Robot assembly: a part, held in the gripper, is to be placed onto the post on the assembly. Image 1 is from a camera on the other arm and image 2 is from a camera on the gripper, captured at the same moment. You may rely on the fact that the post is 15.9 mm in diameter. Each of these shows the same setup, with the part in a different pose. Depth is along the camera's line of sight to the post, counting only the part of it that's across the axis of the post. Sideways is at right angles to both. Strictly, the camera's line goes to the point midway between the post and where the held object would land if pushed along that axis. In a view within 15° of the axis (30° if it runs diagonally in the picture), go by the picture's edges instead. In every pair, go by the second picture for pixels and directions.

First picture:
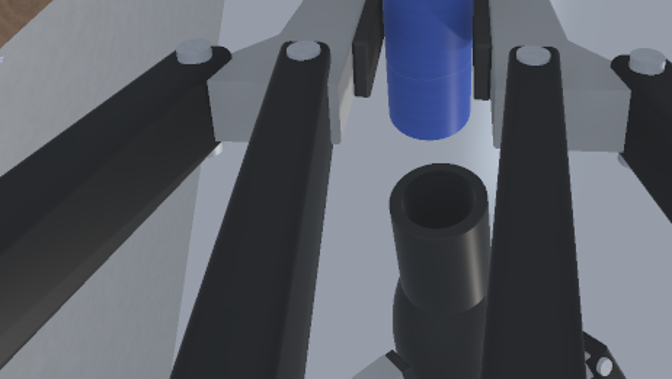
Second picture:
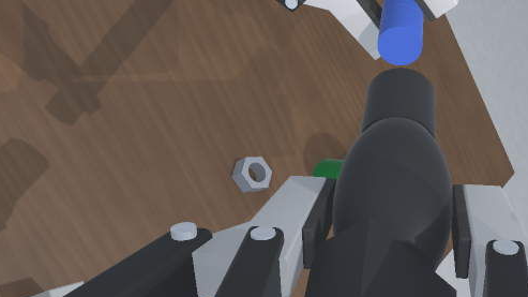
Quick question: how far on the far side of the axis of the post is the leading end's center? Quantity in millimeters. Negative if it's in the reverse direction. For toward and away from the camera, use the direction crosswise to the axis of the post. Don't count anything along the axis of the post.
0

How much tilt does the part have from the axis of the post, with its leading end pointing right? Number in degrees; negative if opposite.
0

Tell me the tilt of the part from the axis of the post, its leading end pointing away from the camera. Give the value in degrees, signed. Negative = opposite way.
6
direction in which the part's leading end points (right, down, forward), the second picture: [0.06, -0.69, 0.72]
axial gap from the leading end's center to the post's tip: 28 mm

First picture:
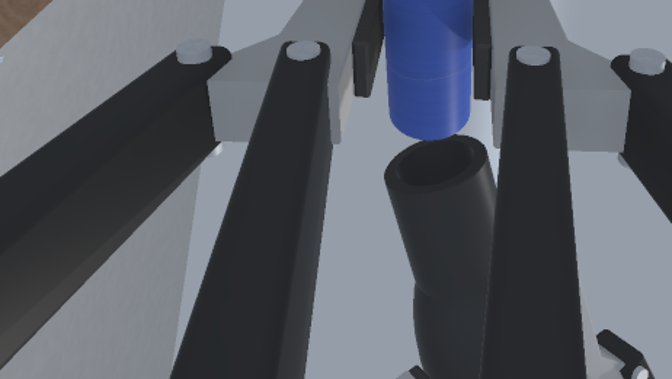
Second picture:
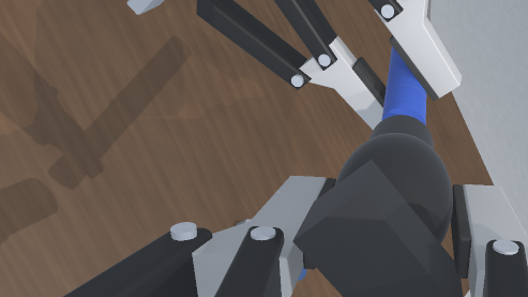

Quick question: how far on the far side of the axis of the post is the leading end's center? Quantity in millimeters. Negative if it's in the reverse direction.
-2

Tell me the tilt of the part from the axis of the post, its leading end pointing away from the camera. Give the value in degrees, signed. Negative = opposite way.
23
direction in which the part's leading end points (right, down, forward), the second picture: [0.06, -0.35, 0.93]
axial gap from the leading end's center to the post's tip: 14 mm

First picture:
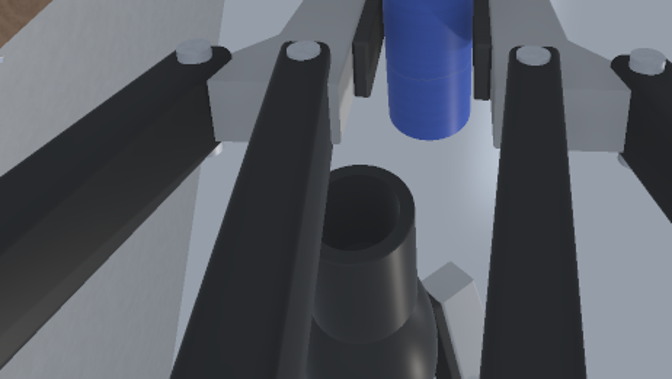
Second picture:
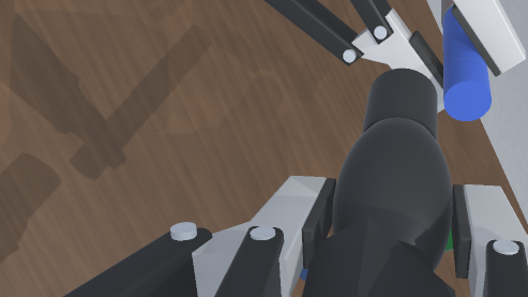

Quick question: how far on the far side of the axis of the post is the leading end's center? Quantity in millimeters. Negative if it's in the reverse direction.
-7

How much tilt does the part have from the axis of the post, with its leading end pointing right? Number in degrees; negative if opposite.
0

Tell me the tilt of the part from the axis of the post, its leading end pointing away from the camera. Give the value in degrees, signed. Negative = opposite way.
0
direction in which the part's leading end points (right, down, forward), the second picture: [0.07, -0.69, 0.72]
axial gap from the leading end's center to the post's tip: 8 mm

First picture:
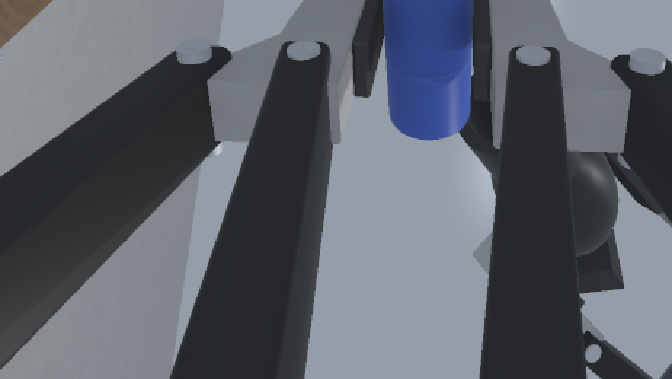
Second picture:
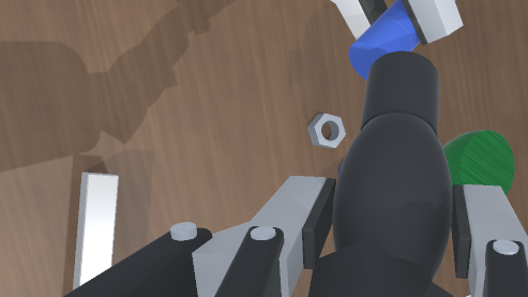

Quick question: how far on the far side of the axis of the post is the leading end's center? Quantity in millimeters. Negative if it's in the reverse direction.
-12

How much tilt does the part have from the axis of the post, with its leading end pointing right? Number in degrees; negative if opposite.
-22

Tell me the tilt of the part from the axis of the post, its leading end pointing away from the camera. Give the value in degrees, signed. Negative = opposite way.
15
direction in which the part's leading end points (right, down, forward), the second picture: [0.07, -0.79, 0.60]
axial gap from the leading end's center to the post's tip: 5 mm
